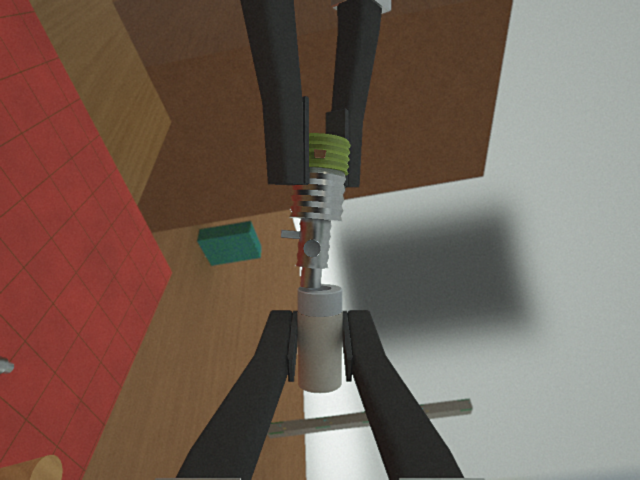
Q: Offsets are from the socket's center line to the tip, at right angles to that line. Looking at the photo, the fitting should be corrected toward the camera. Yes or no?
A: No

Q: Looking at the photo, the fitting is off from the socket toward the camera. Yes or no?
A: Yes

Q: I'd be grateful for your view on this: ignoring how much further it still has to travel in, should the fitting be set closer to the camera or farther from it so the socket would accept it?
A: farther

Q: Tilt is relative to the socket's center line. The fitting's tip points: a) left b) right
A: a

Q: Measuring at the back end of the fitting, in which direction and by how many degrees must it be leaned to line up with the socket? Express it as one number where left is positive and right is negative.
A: +4.6°

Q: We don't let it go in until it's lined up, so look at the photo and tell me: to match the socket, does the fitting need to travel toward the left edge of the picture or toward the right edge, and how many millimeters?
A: Toward the right edge, 3.4 mm

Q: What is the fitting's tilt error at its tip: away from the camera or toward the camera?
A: The tip is off by 4.6° toward the camera.

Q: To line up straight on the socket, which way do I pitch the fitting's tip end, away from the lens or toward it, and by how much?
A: Away from the lens, 4.6°

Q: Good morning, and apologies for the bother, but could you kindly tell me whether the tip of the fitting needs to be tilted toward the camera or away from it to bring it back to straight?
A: Away
